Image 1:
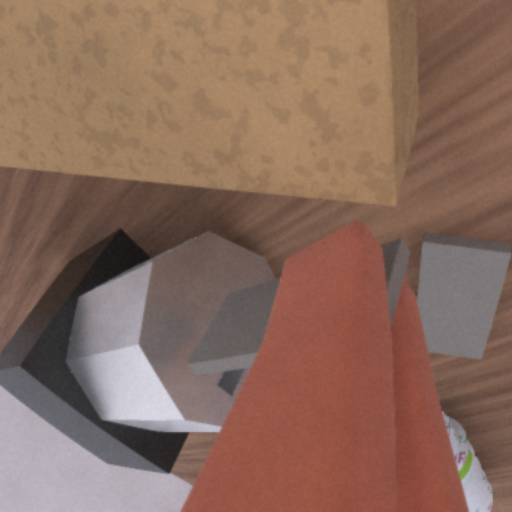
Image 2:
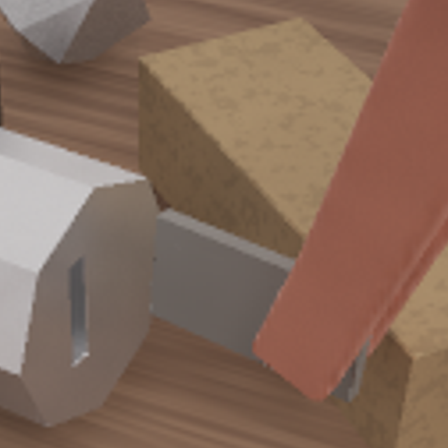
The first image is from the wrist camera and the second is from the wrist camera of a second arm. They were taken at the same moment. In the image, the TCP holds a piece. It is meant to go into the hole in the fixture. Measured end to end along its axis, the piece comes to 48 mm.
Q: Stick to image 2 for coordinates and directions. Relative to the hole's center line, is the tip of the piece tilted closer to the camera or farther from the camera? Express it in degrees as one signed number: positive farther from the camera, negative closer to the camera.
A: 1
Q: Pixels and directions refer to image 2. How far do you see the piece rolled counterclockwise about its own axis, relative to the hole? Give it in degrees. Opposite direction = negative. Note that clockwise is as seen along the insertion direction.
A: -4
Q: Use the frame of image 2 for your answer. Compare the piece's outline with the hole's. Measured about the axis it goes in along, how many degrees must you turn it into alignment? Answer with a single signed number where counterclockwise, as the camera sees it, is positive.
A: +4 degrees
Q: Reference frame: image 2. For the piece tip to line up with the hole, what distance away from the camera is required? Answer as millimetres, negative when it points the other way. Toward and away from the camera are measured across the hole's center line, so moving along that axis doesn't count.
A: -7.3
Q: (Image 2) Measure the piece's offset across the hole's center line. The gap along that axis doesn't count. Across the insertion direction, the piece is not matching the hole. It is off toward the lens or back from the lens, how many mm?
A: Back from the lens, 7.3 mm.
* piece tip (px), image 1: (213, 332)
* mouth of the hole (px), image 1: (242, 353)
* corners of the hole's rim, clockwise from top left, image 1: (252, 312), (264, 323), (232, 395), (217, 384)
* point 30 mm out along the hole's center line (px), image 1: (329, 334)
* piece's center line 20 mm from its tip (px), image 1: (276, 317)
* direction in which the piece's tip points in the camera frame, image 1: [-0.77, 0.34, 0.54]
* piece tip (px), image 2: (157, 261)
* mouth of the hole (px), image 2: (78, 312)
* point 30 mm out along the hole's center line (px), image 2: (204, 362)
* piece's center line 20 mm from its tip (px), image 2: (240, 297)
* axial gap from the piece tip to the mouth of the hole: 9.2 mm
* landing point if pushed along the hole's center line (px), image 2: (120, 248)
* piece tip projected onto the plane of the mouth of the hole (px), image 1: (190, 337)
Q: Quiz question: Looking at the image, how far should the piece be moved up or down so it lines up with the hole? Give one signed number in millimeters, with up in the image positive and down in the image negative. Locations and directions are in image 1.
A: -6.4 mm
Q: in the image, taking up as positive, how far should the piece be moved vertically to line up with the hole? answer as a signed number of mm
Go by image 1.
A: -6.4 mm
